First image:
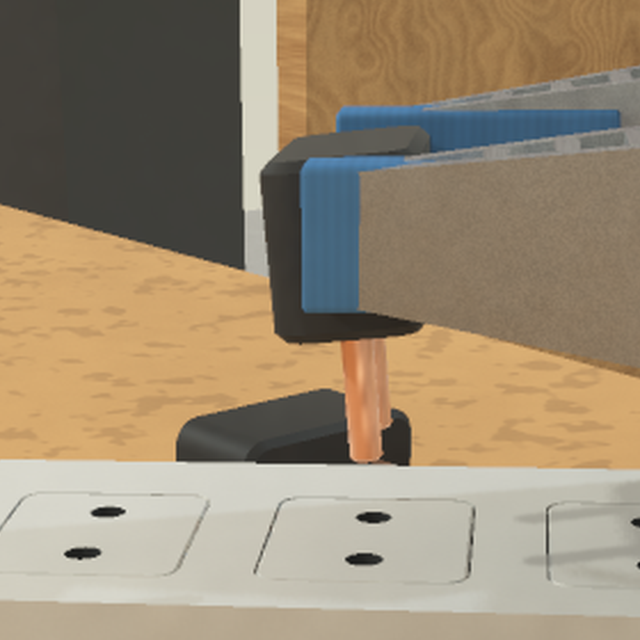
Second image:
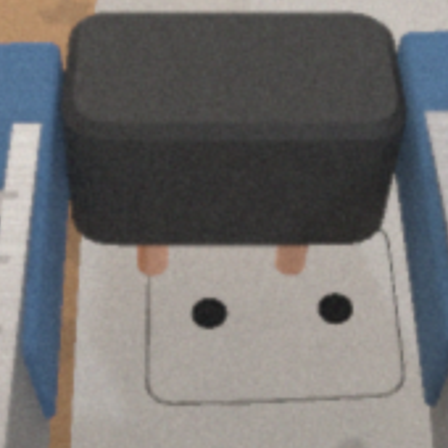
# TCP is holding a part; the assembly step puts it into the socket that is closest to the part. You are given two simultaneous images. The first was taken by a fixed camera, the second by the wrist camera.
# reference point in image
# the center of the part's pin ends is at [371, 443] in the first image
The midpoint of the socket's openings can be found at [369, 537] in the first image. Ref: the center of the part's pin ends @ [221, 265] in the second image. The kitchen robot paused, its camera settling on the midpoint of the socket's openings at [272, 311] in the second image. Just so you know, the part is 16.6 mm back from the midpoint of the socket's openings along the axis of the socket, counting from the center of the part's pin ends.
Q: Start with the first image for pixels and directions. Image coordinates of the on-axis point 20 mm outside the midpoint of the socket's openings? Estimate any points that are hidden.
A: [369, 404]
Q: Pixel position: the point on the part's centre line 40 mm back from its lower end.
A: [347, 146]
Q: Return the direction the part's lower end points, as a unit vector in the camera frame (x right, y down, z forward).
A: [0.11, 0.92, 0.38]
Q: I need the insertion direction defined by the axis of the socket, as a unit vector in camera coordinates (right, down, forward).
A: [0.03, 0.90, 0.43]
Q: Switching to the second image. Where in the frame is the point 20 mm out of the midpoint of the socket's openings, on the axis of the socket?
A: [276, 246]
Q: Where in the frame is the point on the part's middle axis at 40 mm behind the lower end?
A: [234, 68]
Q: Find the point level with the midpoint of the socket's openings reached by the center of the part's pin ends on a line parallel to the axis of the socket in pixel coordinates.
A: [222, 318]
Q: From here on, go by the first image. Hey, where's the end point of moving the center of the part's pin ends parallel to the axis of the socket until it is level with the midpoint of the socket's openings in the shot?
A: [371, 555]
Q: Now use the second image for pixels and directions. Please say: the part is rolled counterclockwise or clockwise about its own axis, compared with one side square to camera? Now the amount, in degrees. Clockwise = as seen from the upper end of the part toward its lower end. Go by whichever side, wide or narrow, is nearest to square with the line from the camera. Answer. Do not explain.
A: counterclockwise, 5°
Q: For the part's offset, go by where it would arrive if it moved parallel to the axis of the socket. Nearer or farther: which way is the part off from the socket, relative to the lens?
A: Nearer
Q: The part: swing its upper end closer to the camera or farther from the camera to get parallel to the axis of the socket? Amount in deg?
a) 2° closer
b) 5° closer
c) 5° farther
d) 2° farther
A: b
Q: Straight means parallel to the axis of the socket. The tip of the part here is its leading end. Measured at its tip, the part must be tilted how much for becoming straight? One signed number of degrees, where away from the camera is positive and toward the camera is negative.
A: +5°
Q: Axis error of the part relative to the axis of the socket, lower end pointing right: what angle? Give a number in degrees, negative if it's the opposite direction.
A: -2
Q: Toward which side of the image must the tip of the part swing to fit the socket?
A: Right
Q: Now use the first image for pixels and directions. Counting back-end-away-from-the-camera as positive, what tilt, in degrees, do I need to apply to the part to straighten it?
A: -3 degrees
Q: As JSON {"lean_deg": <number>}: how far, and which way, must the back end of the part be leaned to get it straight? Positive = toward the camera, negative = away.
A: {"lean_deg": 3}
